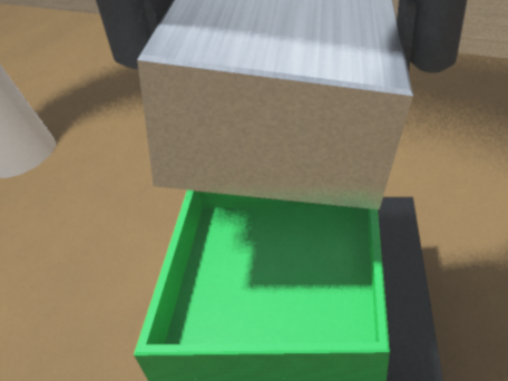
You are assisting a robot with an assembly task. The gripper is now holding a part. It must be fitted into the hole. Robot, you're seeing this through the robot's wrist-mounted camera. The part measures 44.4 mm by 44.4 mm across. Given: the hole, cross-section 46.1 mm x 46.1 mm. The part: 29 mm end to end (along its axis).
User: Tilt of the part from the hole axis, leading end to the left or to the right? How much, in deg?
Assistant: 9° left

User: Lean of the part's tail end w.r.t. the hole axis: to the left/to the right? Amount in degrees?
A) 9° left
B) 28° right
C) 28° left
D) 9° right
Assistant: D

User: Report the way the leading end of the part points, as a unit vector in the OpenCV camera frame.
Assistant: [-0.16, 0.75, 0.64]

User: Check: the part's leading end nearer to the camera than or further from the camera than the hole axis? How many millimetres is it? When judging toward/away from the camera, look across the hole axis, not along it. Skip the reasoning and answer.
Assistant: 17 mm further

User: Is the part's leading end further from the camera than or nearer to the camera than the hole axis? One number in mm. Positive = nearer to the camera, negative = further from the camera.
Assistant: -17

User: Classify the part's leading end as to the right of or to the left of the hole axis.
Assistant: right

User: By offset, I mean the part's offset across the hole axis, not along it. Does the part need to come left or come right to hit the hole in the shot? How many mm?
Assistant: Left, 5 mm

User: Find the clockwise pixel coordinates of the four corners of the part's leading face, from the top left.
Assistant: (203, 71), (365, 92), (375, 209), (158, 186)

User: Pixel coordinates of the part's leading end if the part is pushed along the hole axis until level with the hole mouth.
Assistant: (285, 195)

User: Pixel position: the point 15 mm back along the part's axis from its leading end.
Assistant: (284, 76)

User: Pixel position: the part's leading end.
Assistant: (278, 131)

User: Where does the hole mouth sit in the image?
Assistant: (273, 250)
